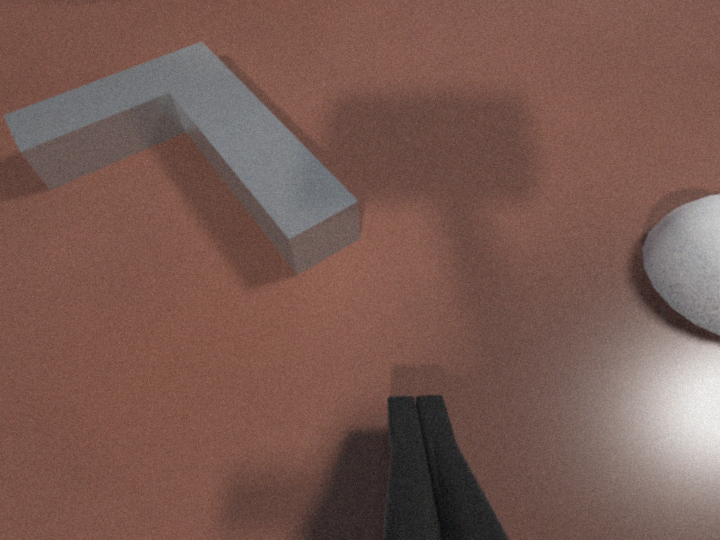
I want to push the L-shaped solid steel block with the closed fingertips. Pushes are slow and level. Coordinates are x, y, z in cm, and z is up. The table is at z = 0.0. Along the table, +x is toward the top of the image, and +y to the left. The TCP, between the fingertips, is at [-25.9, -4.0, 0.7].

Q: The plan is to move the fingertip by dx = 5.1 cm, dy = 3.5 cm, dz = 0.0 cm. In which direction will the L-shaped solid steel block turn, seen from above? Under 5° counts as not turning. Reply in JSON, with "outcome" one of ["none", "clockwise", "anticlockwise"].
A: {"outcome": "none"}

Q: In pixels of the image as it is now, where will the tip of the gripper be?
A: [276, 229]

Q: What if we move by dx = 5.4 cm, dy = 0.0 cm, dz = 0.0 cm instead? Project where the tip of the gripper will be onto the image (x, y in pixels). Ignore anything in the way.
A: [402, 219]
